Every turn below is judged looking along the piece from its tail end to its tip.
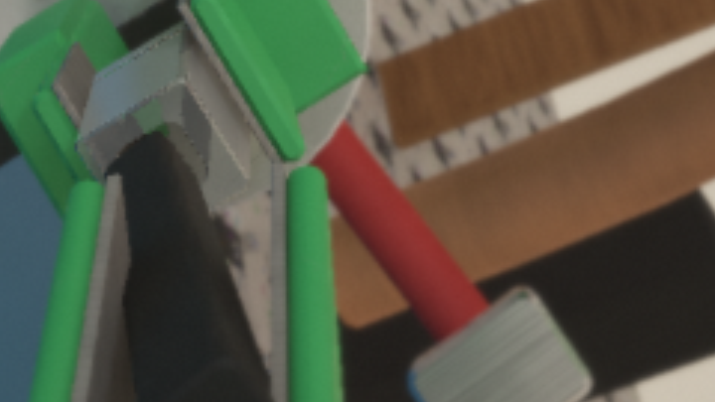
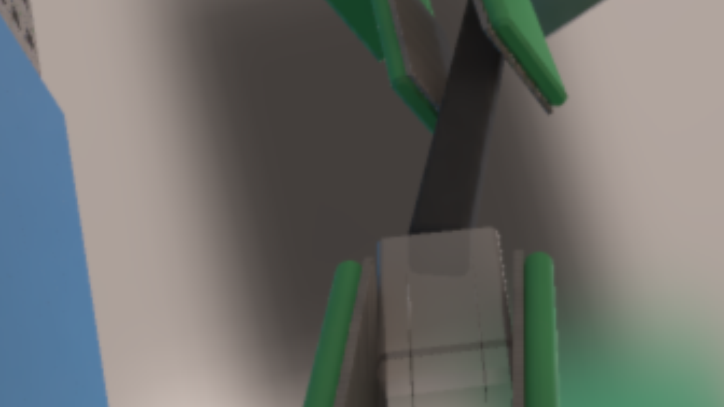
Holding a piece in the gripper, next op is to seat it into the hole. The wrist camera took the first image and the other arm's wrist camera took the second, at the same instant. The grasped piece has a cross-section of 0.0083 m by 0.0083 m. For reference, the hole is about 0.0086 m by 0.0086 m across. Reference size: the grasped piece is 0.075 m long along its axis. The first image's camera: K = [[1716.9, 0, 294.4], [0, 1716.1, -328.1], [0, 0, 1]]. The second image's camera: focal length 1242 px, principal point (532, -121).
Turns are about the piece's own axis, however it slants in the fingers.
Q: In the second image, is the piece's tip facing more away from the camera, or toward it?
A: toward
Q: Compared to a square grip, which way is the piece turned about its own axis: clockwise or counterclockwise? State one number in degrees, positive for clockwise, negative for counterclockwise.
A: -32
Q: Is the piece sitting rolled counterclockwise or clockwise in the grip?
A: counterclockwise
